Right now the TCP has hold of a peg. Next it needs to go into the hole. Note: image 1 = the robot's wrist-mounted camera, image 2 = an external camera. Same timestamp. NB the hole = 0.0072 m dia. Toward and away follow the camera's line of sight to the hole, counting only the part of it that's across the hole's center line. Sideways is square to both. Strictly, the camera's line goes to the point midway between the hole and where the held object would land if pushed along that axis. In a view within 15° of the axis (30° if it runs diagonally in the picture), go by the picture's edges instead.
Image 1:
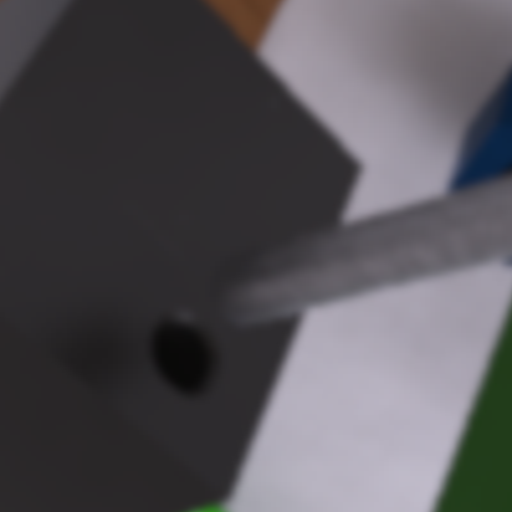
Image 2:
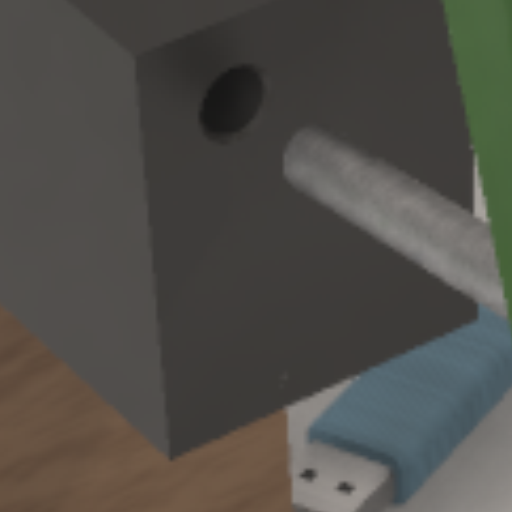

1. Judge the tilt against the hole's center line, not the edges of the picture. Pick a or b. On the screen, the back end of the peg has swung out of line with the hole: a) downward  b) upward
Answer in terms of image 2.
b
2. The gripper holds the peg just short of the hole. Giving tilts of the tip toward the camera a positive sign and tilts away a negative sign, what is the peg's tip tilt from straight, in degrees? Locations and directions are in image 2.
-9°
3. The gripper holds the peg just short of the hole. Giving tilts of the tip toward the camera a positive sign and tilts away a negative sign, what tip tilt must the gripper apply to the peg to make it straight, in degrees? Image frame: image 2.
+9°
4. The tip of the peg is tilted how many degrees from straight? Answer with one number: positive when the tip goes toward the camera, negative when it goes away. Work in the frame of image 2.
-9°
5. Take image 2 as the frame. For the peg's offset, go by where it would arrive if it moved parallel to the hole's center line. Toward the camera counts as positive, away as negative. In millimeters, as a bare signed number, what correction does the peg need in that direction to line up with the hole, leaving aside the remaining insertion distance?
3
